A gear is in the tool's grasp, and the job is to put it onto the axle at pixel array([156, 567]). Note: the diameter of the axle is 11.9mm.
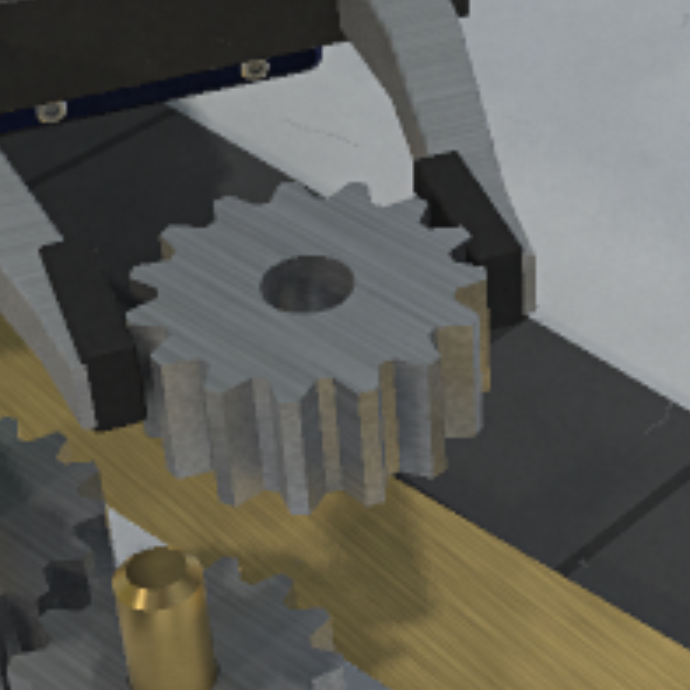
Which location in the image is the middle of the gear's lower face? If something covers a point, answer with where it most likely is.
(317, 395)
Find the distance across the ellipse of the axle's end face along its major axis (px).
62 px
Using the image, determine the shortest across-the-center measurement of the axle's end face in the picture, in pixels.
42 px
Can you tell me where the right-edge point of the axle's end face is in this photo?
(186, 563)
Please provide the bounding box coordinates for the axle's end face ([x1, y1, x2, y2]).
[125, 546, 186, 589]
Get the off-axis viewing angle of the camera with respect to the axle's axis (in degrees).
46 deg
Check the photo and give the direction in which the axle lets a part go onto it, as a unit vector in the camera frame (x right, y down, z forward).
[-0.03, 0.79, 0.61]
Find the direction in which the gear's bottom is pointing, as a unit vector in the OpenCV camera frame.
[-0.03, 0.79, 0.61]
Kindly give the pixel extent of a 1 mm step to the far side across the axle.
5.3
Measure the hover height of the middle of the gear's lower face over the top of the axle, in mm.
15.5 mm
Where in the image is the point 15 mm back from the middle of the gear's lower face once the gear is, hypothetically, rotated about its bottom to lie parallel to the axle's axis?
(309, 309)
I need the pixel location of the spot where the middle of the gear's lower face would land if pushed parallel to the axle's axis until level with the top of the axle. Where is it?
(325, 478)
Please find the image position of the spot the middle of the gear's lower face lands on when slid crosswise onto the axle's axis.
(142, 483)
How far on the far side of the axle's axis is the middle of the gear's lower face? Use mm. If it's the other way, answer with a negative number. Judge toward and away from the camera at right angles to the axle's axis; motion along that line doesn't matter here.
12.5
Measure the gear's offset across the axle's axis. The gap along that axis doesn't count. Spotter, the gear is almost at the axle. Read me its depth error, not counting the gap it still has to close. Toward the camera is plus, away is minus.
-12.5 mm
